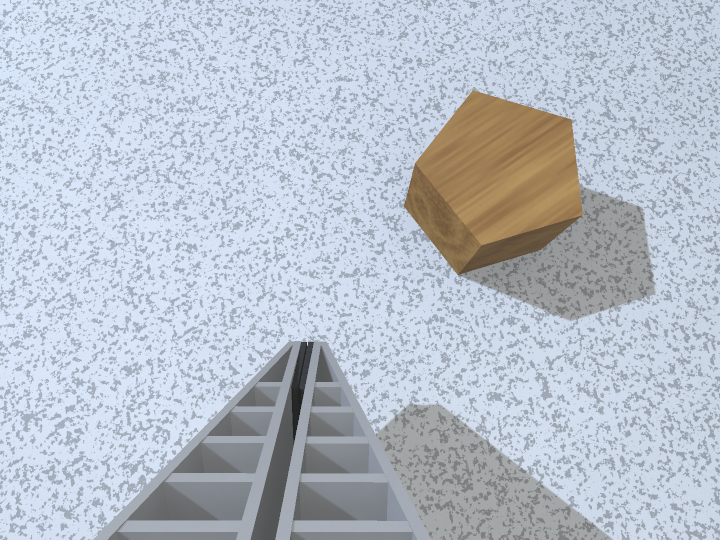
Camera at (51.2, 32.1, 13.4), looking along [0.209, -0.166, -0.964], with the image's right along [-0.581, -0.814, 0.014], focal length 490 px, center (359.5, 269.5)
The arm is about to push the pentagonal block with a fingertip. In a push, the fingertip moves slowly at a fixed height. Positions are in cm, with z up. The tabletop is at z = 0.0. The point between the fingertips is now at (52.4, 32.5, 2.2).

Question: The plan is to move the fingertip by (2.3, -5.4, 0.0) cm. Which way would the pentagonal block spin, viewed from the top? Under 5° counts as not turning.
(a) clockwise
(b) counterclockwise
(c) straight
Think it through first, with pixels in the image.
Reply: The push goes from (308, 370) to (438, 168).
In the image, it goes mostly up.
The center of mass is at (489, 188). Projected to the push's height, it's at (498, 173).
The push's line passes left of the center of mass.
Pushing up, left of the center of mass, turns it clockwise.
Answer: a
